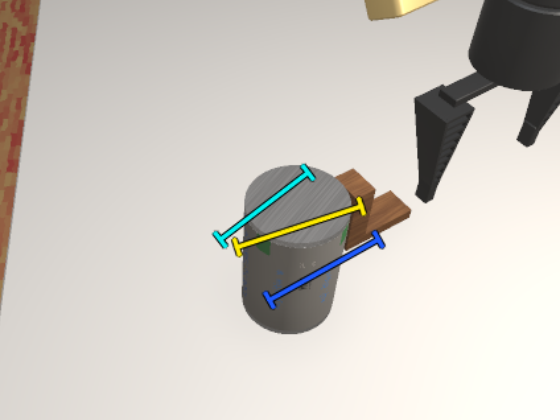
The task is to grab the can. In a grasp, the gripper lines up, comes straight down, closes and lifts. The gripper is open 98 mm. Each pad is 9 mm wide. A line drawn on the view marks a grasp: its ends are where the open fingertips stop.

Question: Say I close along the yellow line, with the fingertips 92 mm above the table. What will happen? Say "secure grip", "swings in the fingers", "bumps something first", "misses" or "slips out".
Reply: secure grip
